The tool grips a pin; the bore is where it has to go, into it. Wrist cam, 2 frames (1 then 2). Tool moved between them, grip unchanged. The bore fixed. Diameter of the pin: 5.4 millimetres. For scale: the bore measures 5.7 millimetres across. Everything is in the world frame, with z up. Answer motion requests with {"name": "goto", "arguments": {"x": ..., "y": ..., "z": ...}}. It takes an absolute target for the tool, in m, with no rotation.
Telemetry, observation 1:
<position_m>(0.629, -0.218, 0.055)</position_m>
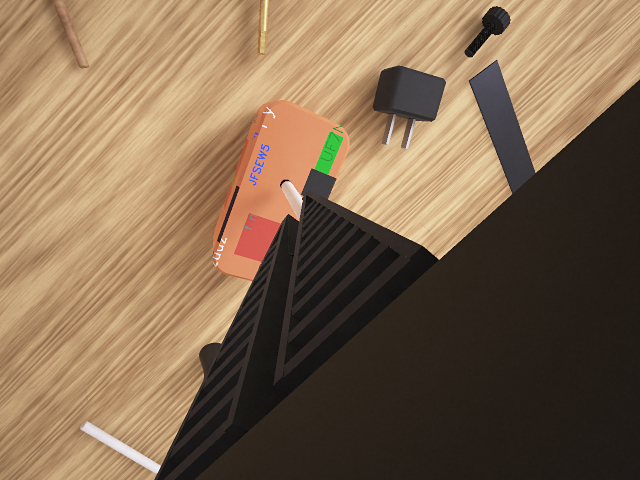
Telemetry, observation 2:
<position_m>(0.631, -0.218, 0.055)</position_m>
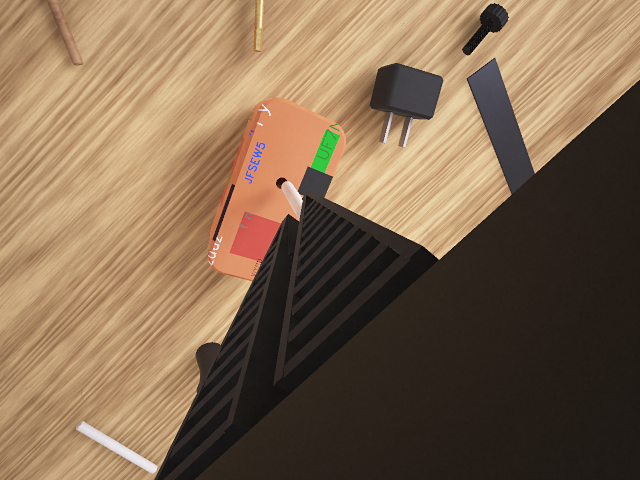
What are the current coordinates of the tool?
(0.631, -0.218, 0.055)
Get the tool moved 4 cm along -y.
{"name": "goto", "arguments": {"x": 0.631, "y": -0.258, "z": 0.055}}
